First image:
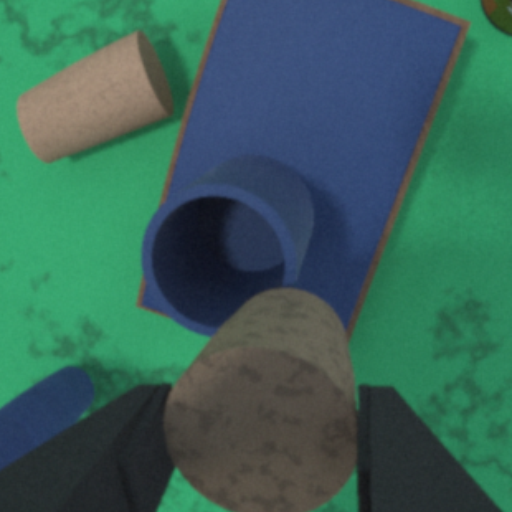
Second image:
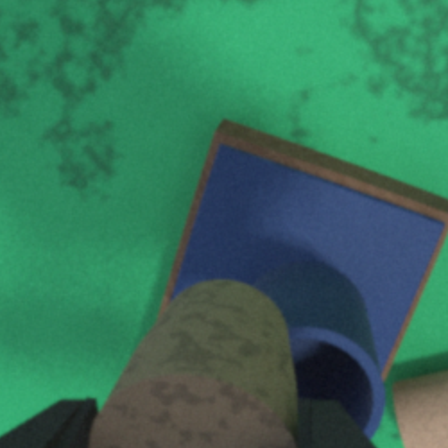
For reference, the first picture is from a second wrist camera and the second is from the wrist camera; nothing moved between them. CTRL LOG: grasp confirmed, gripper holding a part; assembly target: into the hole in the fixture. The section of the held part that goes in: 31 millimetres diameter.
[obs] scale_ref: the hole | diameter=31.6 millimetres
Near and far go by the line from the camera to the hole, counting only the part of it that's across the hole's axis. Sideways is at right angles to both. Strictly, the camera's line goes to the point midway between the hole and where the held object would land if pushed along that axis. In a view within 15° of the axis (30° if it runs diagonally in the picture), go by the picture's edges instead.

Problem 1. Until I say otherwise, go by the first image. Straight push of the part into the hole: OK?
No. Tilt the part's back end 3° away from the camera, pivoting on its leading end. Move the part 22.4 mm left and 8.3 mm toward the camera. Then slide it straight in.
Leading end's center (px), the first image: [287, 345]
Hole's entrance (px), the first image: [216, 264]
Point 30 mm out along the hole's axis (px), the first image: [179, 314]
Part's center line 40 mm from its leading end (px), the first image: [261, 432]
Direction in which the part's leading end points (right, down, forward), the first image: [-0.05, -0.27, 0.96]
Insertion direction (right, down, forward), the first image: [-0.04, -0.33, 0.94]
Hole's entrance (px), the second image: [303, 402]
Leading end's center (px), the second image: [223, 339]
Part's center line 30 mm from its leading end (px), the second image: [203, 421]
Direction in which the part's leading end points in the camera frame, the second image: [-0.04, -0.39, 0.92]
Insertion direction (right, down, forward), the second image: [-0.04, -0.33, 0.94]
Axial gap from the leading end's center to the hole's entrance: 5.0 mm
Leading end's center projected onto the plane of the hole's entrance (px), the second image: [226, 330]
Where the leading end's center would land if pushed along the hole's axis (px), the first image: [290, 335]
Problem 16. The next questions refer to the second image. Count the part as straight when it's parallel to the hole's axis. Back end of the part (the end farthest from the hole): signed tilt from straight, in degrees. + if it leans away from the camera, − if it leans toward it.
4°
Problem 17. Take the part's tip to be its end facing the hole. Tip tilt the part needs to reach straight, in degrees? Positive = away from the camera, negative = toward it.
+4°
